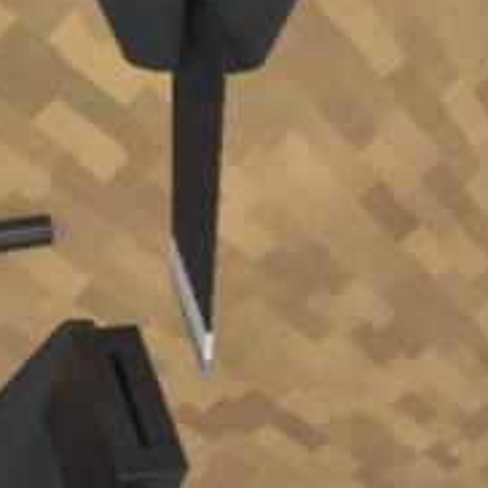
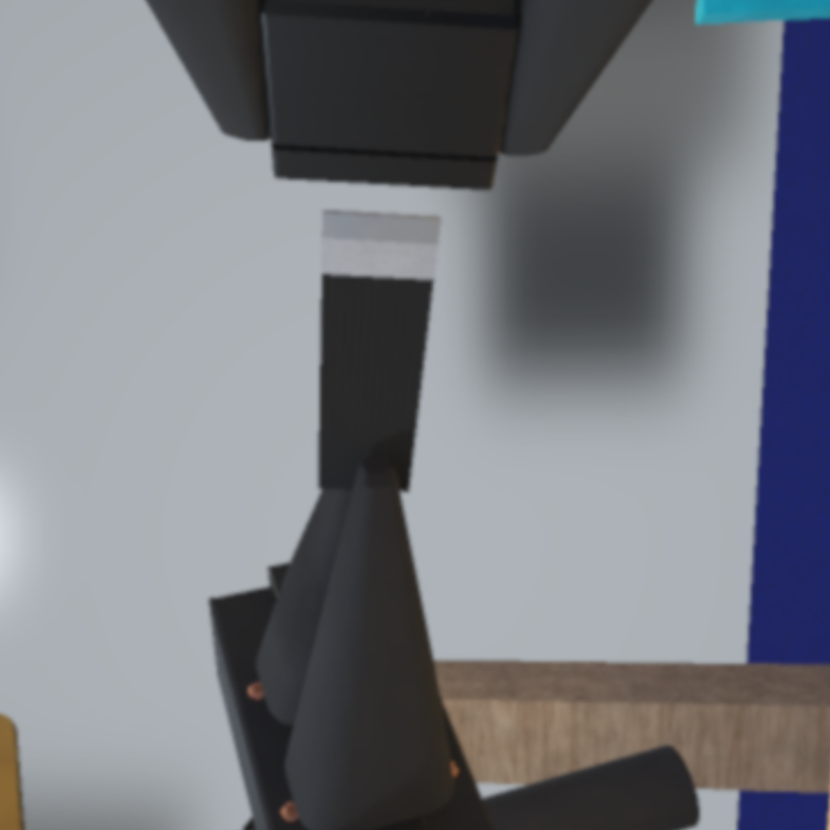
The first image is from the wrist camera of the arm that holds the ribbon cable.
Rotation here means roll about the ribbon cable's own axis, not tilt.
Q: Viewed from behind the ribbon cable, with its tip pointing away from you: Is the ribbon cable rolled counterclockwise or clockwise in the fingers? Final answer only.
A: counterclockwise
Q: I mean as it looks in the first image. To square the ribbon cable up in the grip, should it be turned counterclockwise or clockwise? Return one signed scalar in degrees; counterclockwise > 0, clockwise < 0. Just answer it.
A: -17.3
